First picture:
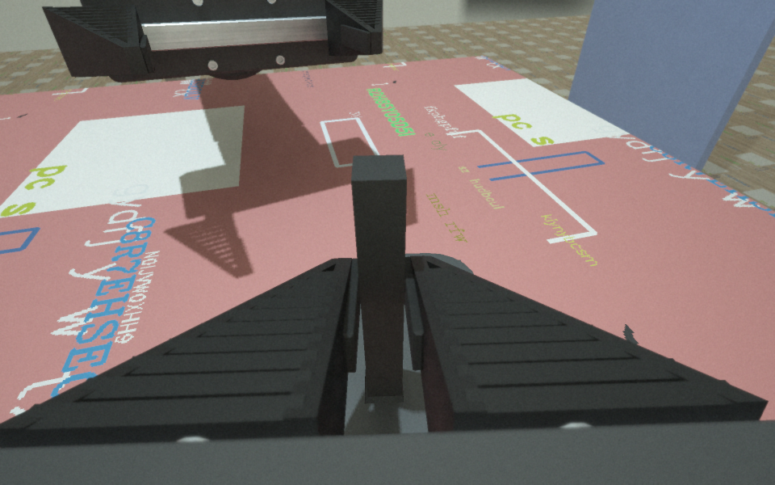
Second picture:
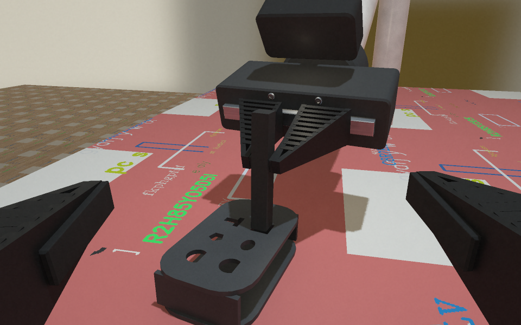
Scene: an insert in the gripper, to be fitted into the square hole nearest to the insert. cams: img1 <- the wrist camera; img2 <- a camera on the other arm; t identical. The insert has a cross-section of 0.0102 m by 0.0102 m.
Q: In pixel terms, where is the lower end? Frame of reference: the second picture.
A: [261, 226]

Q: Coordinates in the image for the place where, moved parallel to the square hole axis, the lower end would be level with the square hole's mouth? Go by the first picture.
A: [384, 383]

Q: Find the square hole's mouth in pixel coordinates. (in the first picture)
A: [383, 385]

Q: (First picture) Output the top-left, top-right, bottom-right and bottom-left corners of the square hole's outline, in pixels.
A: [365, 369], [401, 368], [403, 402], [364, 403]

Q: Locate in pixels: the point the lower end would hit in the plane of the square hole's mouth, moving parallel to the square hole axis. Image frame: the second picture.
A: [261, 228]

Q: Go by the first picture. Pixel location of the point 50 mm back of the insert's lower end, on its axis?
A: [381, 256]

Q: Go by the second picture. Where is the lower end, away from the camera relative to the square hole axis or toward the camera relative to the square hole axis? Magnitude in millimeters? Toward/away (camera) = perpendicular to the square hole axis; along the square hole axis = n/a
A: Toward, 0.4 mm

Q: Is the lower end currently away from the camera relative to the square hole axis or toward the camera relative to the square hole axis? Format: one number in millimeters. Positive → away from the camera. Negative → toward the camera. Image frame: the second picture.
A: -0.4

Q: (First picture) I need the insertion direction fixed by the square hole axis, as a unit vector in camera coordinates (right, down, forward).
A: [0.01, 0.78, 0.62]

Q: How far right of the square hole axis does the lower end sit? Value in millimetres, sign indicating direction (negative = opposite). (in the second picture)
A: -0.5

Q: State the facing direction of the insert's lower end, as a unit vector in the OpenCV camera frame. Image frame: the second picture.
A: [-0.02, 0.94, 0.35]

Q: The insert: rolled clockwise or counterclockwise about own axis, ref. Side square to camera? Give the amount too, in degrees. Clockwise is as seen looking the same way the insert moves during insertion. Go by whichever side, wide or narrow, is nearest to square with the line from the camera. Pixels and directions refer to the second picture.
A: Unclear from this view: probably between 29.0° clockwise and 1.0° clockwise. I'd look again from closer, or from another side.

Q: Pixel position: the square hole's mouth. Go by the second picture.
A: [262, 227]

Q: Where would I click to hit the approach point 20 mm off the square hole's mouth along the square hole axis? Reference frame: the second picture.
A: [263, 199]

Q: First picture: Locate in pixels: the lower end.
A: [384, 380]

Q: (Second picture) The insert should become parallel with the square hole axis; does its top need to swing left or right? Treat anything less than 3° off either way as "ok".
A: ok

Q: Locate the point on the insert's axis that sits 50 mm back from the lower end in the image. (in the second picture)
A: [263, 150]

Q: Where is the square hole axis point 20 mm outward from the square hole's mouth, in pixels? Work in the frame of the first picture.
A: [382, 344]
